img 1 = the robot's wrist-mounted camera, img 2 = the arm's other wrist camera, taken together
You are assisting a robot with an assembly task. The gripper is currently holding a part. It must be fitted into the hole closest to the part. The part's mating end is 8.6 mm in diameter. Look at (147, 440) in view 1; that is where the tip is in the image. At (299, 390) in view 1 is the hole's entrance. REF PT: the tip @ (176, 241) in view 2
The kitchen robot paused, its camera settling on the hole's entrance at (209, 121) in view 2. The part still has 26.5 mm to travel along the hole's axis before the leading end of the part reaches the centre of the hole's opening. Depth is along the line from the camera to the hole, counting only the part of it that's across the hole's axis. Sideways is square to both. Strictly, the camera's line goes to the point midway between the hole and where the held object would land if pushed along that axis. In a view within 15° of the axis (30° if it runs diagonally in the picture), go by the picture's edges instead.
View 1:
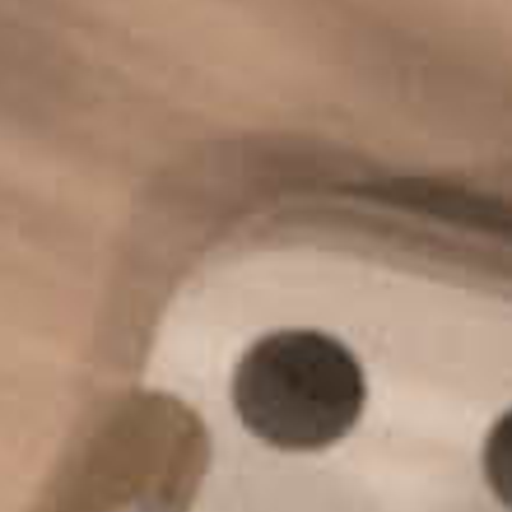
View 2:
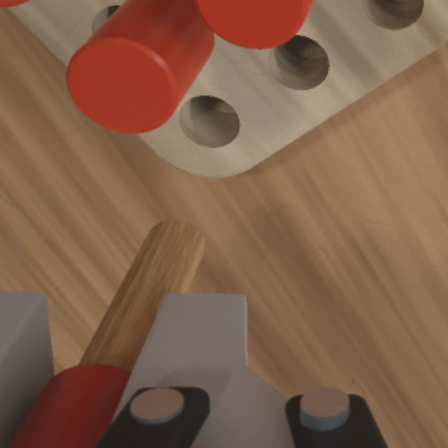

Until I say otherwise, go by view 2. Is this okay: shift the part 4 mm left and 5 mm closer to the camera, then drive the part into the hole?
Not yet. Swing the part's tail end 8.4° farther from the camera, pivoting on its tip. Then make that move, and push it straight in.
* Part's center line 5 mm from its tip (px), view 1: (129, 476)
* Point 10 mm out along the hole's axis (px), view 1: (275, 429)
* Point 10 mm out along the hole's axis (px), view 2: (193, 150)
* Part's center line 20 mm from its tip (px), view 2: (143, 313)
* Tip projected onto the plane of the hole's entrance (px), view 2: (220, 155)
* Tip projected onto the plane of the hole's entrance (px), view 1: (231, 332)
